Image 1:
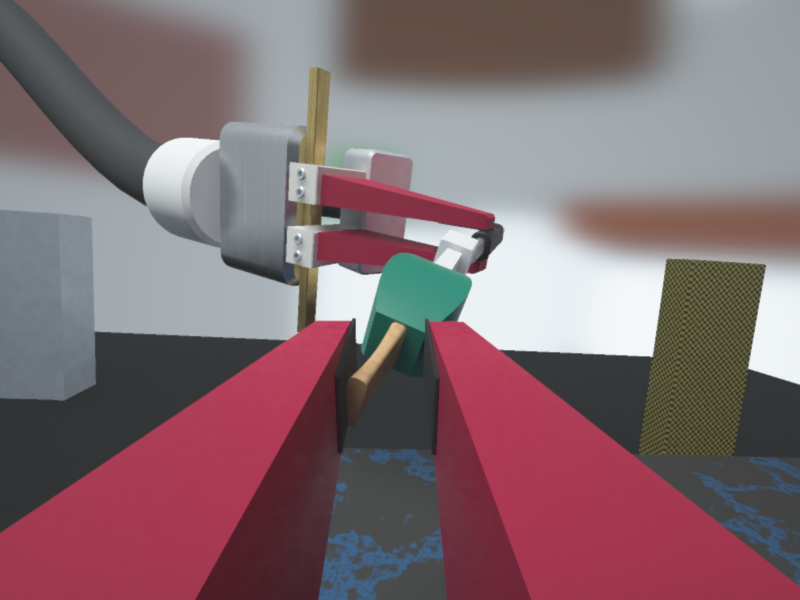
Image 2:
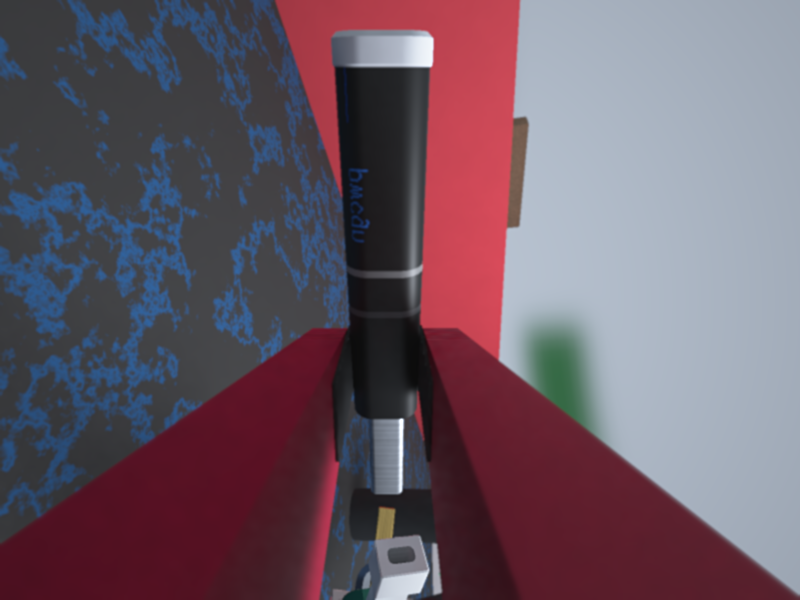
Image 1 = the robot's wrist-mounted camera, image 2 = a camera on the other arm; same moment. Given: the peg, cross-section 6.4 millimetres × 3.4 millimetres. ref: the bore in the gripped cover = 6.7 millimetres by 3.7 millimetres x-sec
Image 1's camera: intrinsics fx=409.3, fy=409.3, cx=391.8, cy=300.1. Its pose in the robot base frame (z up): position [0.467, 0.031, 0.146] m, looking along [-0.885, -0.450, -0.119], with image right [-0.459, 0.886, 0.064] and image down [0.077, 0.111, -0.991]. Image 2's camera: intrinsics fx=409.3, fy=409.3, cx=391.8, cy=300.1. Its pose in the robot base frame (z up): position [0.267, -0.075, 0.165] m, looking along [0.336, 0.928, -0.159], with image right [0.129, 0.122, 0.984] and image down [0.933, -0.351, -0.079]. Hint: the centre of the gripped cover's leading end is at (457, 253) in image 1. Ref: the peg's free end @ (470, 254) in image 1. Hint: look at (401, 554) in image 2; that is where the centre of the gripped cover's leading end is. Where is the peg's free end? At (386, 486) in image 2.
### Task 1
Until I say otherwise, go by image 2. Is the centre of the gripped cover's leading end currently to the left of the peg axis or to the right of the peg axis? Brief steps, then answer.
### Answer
Leading end at (401, 554), peg at (386, 486)
Gap along the axis ≈ 24.4 mm
Pushed straight on, it lands at (402, 487)
Its miss has a component of 16.1 px to the right
Scale that way ≈ 4.81 px/mm
Offset = 16.1 / 4.81 = 3.3 mm
Answer: Right

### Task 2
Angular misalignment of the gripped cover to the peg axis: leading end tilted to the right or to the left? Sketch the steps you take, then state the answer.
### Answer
Leading end at (401, 554)
10 mm back along its center line: (393, 577)
If it were straight, that would be at (401, 578)
The difference has a component of 7.5 px to the left
At about 4.03 px/mm, that's 7.5 / 4.03 = 1.9 mm
Its tail end leans asin(1.9 / 10) = 11° that way, so its leading end points to the right
Answer: Right

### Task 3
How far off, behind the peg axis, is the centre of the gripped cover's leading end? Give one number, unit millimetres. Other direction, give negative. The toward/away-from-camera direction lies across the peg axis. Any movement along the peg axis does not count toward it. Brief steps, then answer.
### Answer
Leading end at (401, 554), peg at (386, 486)
Gap along the axis ≈ 24.4 mm
Pushed straight on, it lands at (402, 487)
Its miss has a component of 0.4 px toward the viewer
Scale that way ≈ 4.24 px/mm
Offset = 0.4 / 4.24 = 0.1 mm
Answer: -0.1

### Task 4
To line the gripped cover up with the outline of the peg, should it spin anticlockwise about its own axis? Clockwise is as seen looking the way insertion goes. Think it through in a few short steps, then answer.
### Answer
Across its leading end, its midline runs from (377, 557) to (424, 552)
Matched to the peg, that would run from (377, 552) to (425, 557)
So it's rolled about 12° clockwise
Answer: Yes

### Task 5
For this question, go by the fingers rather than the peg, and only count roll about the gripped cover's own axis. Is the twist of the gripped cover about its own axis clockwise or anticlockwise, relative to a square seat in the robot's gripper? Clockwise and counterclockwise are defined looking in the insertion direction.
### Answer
Clockwise
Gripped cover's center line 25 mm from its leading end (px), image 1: (433, 287)
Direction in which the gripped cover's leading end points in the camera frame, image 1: [0.35, -0.41, 0.84]
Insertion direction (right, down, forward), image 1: [0.34, -0.23, 0.91]
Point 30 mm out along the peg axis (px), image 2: (387, 567)
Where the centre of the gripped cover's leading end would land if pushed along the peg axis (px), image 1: (471, 244)
